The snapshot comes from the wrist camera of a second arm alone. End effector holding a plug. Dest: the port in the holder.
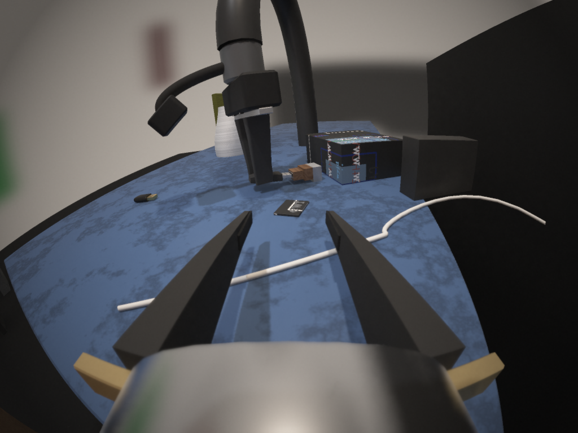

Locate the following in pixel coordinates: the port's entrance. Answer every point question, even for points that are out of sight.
(291, 174)
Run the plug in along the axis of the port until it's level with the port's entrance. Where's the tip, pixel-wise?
(291, 174)
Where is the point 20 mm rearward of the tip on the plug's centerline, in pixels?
(274, 176)
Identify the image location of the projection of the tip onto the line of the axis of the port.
(289, 174)
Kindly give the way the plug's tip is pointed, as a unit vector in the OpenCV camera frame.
[0.95, -0.14, 0.29]
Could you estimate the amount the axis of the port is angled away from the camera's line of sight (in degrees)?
73.3
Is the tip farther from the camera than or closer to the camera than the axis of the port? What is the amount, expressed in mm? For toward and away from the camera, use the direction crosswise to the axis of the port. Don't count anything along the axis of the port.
Hard to tell from this view: probably between 14 mm closer and 4 mm farther. I'd look again from closer, or from another side.
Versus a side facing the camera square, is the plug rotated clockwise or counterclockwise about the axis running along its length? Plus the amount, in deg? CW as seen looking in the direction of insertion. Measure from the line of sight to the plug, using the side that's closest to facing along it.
Can't tell exactly from this view: somewhere between 28.0 degrees clockwise and 20.0 degrees counterclockwise. I'd look again from closer, or from another side.
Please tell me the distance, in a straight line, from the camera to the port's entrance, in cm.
28.8 cm
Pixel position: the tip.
(290, 175)
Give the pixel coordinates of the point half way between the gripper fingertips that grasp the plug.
(261, 180)
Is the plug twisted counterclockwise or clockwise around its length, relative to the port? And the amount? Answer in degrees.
Hard to tell from this view: somewhere between 6.0 degrees clockwise and 42.0 degrees counterclockwise. I'd look again from closer, or from another side.
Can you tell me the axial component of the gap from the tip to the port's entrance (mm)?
2
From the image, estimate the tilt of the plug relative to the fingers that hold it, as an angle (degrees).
82.9
